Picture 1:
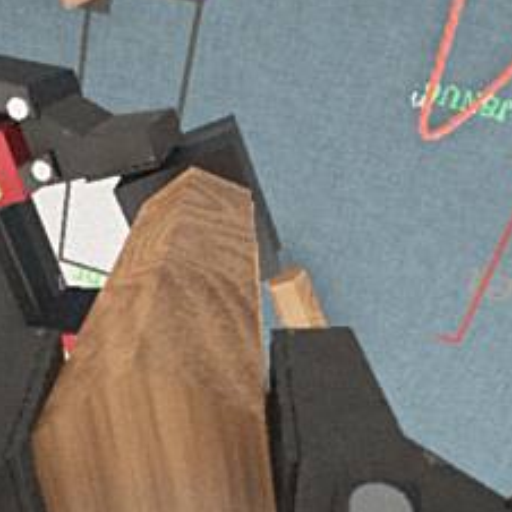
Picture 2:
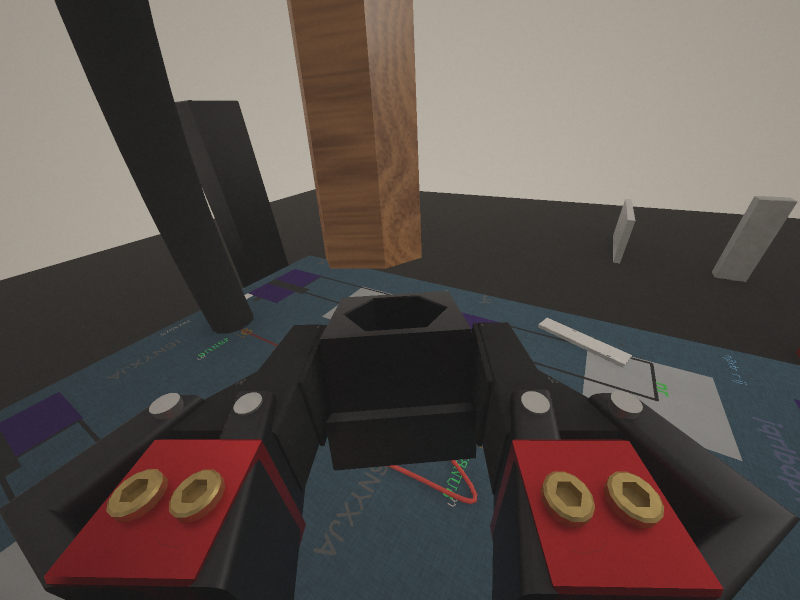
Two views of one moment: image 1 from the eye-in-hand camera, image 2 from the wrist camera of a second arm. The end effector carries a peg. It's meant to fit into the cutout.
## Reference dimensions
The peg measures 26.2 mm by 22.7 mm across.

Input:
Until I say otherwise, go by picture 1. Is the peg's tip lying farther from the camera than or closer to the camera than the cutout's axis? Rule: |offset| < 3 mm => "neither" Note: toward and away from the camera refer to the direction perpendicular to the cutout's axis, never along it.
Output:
closer

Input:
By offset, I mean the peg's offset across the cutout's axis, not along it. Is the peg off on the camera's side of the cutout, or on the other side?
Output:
the camera's side
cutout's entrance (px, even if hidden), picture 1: (198, 233)
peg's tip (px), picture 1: (200, 226)

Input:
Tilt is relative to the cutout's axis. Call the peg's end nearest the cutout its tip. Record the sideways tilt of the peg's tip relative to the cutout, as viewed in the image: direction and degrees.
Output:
Right, 2°
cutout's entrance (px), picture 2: (395, 310)
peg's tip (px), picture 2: (372, 257)
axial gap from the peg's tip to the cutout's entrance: 14 mm
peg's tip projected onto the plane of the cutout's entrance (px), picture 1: (202, 209)

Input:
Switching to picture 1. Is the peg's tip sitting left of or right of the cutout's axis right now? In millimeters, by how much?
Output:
0 mm
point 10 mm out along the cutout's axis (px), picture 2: (393, 274)

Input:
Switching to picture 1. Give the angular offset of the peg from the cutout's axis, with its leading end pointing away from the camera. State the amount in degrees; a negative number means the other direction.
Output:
-1
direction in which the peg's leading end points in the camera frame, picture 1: [0.06, -0.37, 0.93]
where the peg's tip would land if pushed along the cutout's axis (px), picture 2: (377, 308)

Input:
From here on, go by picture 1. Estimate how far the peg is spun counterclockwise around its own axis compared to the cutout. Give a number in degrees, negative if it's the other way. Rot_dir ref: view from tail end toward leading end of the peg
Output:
-14

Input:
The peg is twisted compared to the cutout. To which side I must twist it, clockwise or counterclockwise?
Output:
Counterclockwise
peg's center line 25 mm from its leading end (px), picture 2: (362, 151)
